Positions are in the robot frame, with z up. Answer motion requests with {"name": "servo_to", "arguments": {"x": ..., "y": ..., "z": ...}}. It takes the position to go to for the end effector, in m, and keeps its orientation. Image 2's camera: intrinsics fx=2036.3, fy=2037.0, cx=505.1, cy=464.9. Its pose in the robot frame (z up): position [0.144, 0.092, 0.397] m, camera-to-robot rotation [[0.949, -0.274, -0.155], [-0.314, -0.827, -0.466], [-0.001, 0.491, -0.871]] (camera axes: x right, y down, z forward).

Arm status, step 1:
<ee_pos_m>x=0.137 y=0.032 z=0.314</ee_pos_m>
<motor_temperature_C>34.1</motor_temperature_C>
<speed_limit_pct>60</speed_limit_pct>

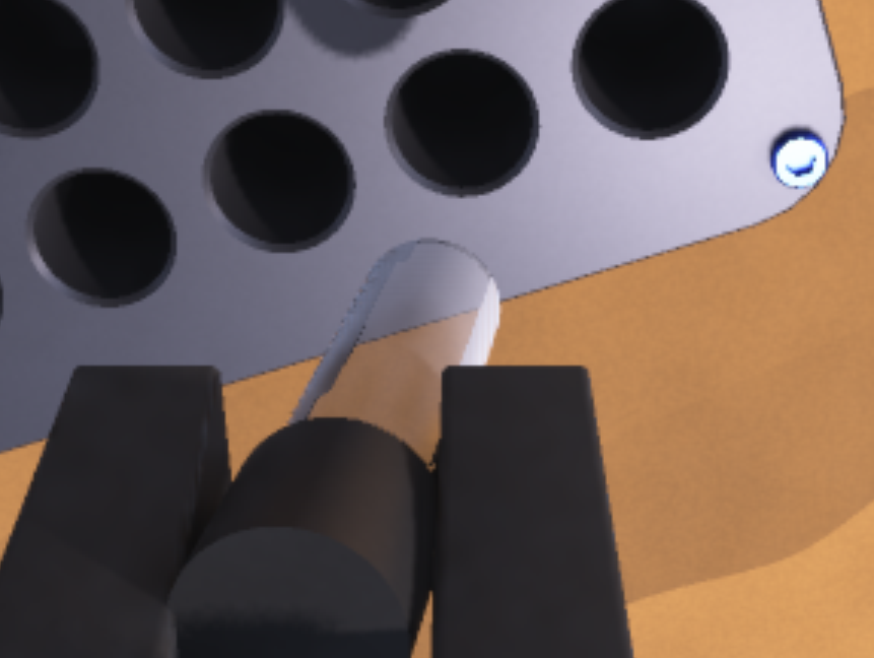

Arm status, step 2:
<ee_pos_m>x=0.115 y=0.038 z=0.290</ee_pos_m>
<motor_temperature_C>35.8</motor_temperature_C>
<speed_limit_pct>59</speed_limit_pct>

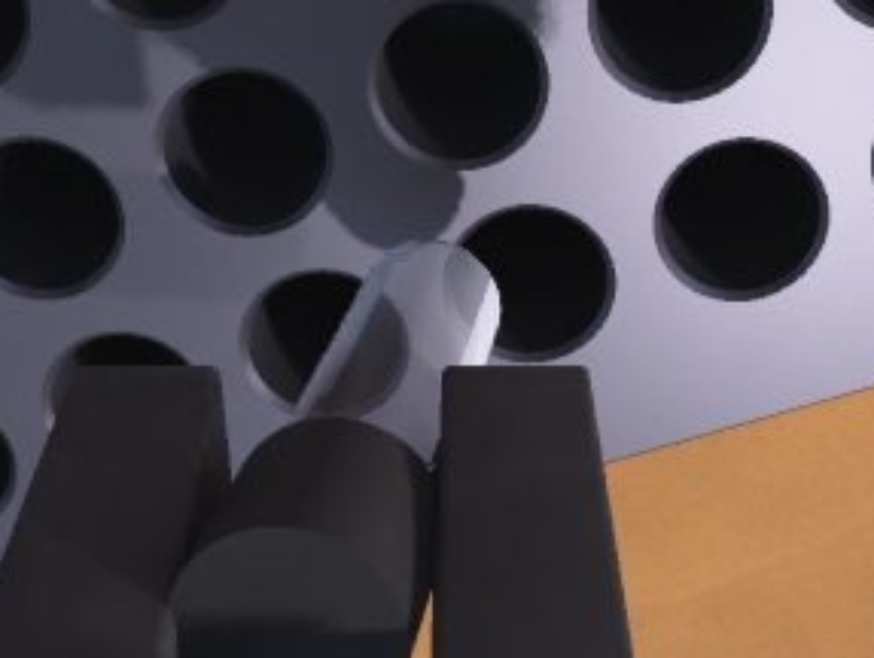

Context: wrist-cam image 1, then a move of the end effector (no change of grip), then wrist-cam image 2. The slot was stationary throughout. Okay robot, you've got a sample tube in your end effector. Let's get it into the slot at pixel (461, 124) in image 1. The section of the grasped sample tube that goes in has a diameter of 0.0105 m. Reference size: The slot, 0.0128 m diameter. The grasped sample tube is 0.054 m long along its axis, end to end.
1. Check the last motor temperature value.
35.8 C
